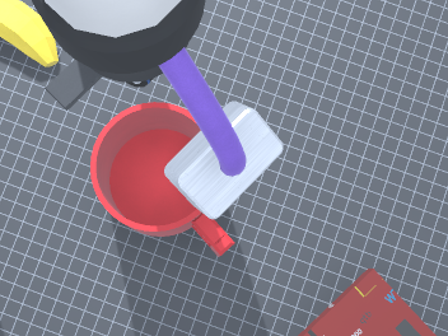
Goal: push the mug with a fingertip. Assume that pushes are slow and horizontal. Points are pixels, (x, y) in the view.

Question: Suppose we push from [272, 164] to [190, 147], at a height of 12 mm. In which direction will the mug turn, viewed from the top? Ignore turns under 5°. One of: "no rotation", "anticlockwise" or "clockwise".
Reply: anticlockwise
